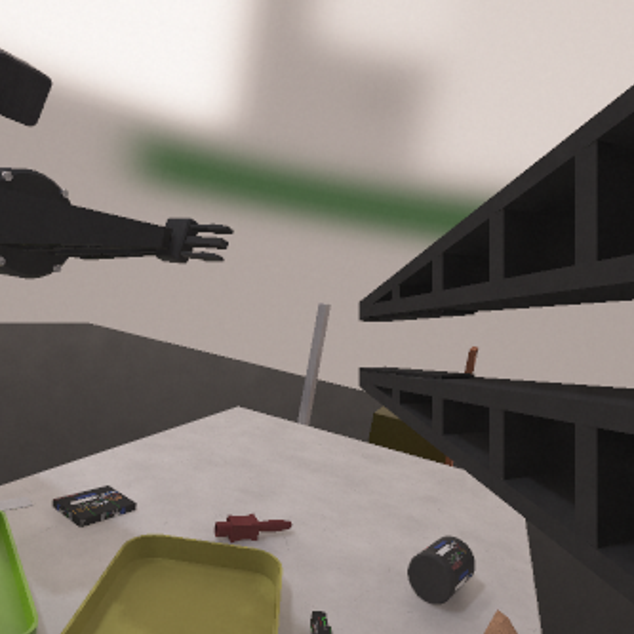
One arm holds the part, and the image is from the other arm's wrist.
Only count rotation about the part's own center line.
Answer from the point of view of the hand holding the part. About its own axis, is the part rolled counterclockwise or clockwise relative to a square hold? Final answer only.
Counterclockwise
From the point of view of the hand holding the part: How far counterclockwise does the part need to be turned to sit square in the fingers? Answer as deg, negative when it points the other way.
-16
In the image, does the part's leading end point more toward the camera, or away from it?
Toward
